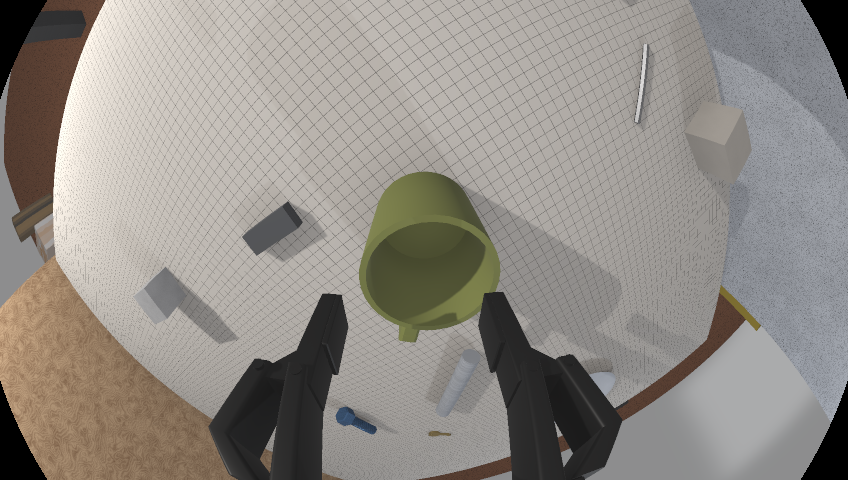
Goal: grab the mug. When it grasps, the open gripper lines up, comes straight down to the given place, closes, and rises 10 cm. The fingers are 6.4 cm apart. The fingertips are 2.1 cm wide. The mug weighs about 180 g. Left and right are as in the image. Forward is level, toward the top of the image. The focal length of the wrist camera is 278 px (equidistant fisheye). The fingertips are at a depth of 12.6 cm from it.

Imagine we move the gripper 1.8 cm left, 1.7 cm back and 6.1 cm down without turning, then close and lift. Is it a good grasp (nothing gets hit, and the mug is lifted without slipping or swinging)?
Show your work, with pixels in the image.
Open fingertips: [341, 268] and [434, 268]
Their height above the table: 3.4 cm
Way in: a finger hits the mug at [439, 324].
Answer: No

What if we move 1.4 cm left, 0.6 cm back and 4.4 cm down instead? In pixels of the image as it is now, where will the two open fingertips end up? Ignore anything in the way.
[339, 270] and [442, 269]

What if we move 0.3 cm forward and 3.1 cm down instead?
[355, 268] and [469, 267]

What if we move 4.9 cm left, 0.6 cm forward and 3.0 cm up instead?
[226, 340] and [367, 355]

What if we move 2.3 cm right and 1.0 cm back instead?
[394, 327] and [520, 321]

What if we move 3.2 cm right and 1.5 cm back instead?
[413, 333] and [533, 325]

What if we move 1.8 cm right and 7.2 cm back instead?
[393, 390] and [491, 386]

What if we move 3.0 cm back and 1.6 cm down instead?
[359, 329] and [468, 328]

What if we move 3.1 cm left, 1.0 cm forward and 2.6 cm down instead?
[299, 263] and [414, 264]
